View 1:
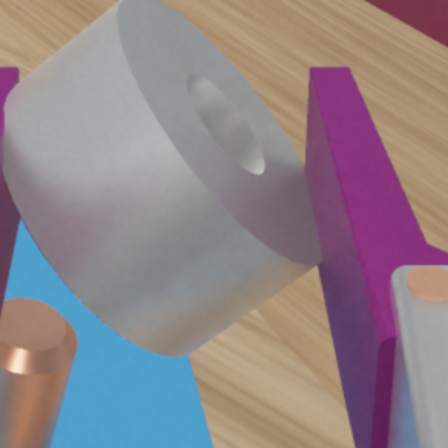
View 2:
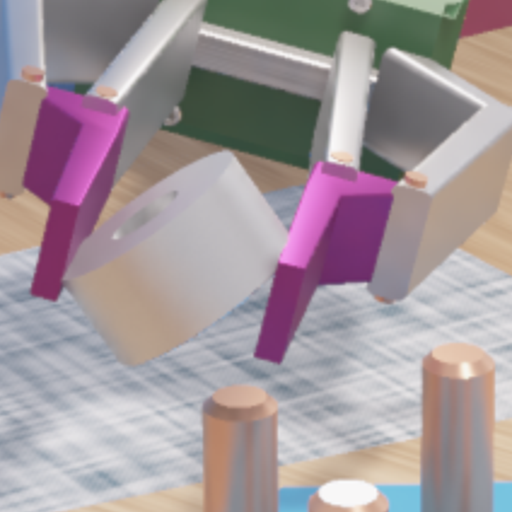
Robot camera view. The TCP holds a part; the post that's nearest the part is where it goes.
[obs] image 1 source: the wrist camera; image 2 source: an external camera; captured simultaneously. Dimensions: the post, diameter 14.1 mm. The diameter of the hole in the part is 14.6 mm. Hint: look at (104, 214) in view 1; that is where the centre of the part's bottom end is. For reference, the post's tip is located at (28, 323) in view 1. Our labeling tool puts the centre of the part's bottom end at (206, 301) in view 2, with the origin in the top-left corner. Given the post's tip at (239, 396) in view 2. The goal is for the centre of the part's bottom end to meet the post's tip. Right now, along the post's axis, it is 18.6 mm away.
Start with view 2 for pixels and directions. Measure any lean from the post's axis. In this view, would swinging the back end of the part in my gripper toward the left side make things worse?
Yes
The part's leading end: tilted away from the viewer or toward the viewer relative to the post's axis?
toward
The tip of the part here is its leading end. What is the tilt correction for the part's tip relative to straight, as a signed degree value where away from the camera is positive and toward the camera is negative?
+7°
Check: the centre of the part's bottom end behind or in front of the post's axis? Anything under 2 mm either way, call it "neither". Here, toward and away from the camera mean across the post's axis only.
neither
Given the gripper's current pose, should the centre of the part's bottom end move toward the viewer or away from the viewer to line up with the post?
toward
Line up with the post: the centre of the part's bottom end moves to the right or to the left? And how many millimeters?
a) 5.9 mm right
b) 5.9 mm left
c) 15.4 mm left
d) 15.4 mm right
a
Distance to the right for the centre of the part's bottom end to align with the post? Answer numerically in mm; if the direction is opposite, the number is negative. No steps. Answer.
5.9
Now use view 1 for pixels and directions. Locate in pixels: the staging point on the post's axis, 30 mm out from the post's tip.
(78, 125)
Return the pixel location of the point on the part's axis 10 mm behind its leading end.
(164, 169)
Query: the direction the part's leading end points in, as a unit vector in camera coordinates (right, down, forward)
[-0.75, 0.61, 0.25]
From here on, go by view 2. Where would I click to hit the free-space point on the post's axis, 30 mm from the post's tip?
(238, 244)
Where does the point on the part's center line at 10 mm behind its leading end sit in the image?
(175, 257)
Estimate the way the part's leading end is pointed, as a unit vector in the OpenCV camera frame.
[0.57, 0.81, 0.13]
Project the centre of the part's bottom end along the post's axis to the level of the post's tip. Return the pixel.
(208, 394)
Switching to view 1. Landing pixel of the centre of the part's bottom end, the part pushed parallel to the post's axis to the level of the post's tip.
(72, 333)
